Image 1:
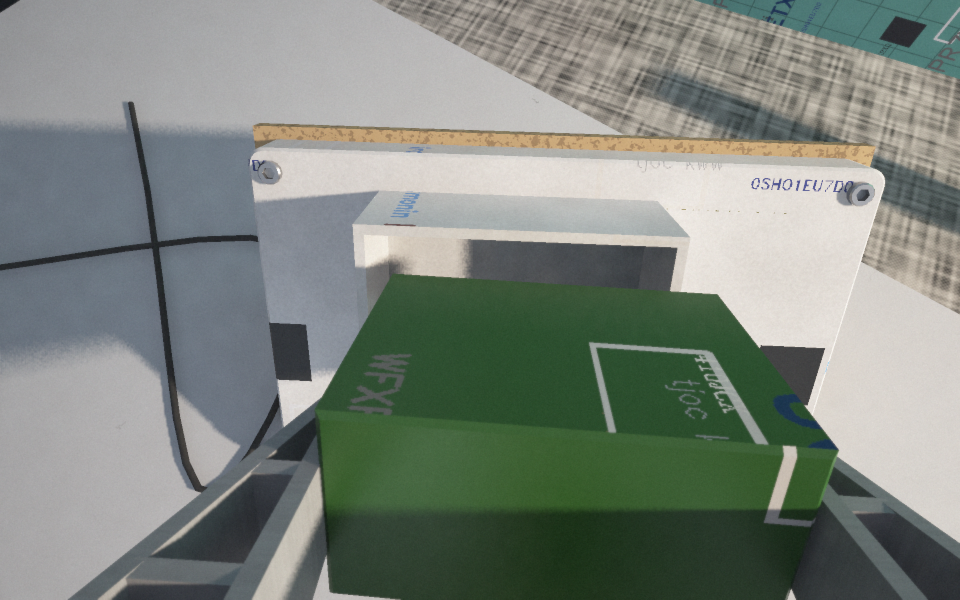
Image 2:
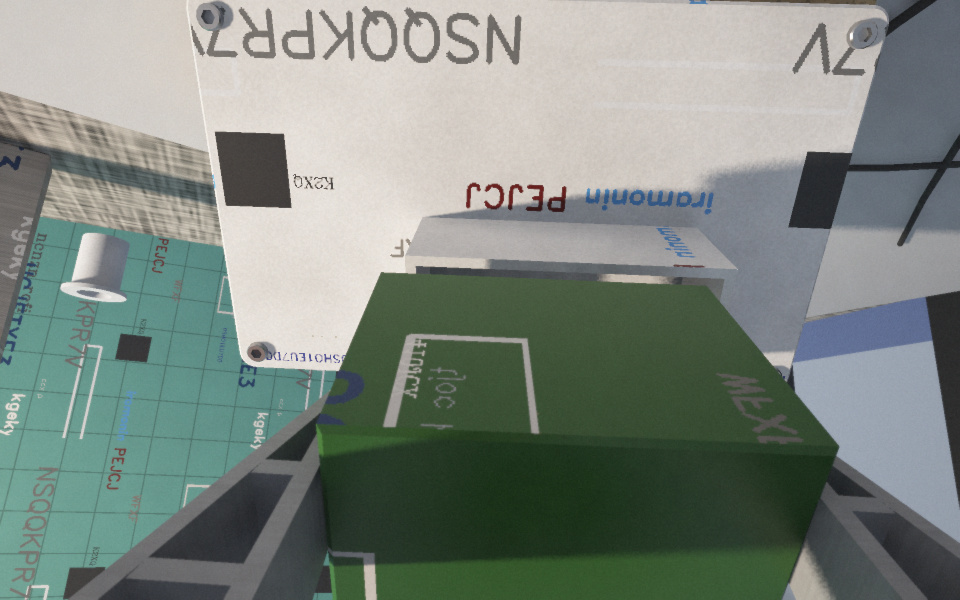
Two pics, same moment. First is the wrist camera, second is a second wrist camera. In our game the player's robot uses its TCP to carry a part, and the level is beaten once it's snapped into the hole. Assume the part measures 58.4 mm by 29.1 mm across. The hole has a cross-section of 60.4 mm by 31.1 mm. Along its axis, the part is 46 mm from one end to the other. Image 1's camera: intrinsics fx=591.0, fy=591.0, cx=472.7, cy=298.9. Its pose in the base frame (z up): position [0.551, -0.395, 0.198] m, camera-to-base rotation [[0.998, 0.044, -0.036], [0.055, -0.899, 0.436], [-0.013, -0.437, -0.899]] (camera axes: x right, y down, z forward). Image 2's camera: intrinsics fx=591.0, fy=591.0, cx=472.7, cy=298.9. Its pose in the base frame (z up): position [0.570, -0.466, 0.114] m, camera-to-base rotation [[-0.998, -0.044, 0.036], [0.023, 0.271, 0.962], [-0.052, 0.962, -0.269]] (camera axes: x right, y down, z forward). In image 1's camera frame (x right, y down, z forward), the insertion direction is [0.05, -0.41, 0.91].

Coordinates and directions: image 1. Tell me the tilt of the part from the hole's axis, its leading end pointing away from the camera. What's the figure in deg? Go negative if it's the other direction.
+1
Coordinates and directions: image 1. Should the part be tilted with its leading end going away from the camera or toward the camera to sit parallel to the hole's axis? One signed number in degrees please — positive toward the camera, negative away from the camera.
+1
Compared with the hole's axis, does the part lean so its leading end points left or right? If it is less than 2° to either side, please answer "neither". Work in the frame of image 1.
neither
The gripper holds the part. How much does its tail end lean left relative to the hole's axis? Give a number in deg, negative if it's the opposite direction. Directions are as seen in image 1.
+1
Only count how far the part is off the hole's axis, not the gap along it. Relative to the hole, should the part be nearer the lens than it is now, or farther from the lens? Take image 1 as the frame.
Nearer
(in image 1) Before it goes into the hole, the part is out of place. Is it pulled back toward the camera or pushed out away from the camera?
Pushed out
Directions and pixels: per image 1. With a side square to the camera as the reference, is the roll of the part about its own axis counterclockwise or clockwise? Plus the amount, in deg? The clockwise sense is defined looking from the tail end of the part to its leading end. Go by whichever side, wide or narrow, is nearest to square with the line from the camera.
Clockwise, 8°
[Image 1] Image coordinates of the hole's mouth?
[514, 313]
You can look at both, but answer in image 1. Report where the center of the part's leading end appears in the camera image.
[545, 352]
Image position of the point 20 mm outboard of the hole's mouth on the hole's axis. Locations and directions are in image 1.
[516, 363]
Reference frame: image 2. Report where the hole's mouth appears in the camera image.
[561, 342]
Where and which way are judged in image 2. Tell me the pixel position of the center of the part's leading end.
[536, 347]
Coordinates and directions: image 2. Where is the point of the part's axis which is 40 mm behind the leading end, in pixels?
[559, 501]
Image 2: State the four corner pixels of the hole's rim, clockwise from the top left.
[415, 265], [724, 278], [696, 412], [417, 398]
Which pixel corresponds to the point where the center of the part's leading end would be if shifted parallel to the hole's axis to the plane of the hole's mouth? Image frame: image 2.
[534, 325]
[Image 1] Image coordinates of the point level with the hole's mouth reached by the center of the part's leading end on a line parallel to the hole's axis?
[542, 330]
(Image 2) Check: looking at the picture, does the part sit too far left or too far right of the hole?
Too far left
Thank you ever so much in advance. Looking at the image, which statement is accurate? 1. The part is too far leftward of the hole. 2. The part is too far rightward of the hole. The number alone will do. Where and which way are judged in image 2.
1
